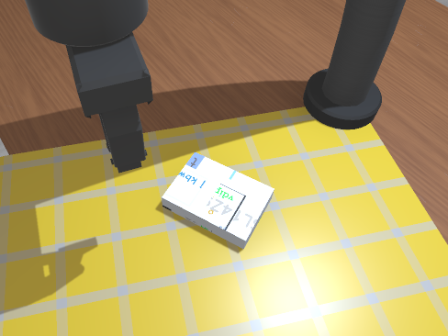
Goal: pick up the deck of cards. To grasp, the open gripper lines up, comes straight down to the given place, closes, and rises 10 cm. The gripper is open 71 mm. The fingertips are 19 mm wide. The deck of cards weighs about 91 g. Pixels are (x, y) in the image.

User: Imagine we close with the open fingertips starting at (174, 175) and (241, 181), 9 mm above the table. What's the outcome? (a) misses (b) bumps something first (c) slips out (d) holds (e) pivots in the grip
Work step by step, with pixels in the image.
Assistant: Way in: a finger hits the deck of cards at (242, 174).
Answer: b
